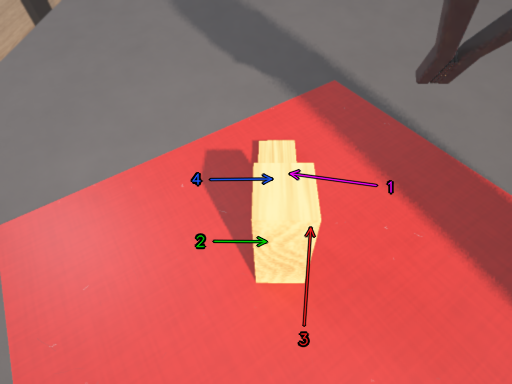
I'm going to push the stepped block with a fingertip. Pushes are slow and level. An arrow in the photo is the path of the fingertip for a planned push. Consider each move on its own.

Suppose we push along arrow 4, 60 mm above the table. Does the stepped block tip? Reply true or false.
true

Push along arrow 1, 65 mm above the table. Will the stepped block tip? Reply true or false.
true
